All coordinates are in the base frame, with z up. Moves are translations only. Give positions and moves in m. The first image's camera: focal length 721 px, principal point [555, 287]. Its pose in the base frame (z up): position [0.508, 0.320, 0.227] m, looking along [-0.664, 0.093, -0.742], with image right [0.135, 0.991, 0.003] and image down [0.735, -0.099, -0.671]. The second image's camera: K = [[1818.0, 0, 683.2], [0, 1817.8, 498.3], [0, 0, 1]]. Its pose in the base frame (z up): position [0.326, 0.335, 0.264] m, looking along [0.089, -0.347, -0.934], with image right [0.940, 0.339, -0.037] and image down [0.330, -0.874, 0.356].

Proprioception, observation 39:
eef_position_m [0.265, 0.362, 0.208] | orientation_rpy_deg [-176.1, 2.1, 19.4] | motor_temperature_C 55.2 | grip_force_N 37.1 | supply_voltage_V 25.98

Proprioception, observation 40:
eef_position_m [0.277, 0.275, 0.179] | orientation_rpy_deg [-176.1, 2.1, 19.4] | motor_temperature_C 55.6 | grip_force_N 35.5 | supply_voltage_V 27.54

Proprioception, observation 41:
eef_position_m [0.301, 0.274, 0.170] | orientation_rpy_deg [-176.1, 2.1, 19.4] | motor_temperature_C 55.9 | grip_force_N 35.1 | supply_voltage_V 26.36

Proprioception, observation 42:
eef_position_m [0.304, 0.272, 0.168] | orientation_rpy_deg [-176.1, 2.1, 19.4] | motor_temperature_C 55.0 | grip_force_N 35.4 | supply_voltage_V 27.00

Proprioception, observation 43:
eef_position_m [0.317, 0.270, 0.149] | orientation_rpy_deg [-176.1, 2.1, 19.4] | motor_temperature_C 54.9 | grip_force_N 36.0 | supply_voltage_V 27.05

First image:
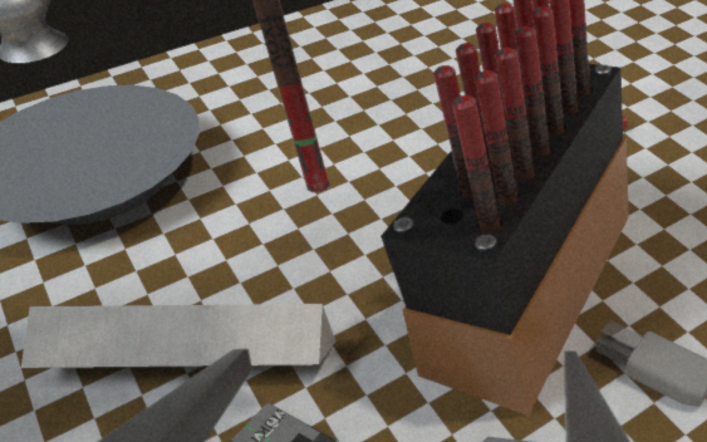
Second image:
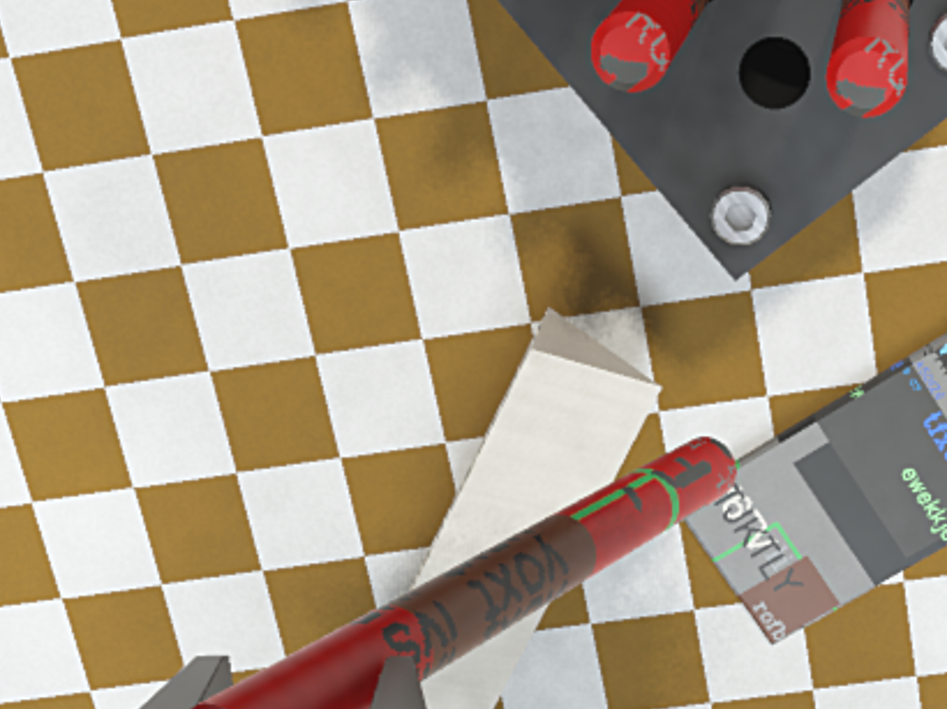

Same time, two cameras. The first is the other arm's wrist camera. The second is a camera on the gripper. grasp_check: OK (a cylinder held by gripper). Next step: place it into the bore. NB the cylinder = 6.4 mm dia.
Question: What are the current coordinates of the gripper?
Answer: [0.317, 0.270, 0.149]
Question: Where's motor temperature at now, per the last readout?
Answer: 54.9 C
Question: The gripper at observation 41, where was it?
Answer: [0.301, 0.274, 0.170]
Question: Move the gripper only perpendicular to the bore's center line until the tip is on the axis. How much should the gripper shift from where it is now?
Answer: [-0.008, 0.033, 0.003]
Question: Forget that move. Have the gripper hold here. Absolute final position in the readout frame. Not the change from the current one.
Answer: [0.317, 0.270, 0.149]
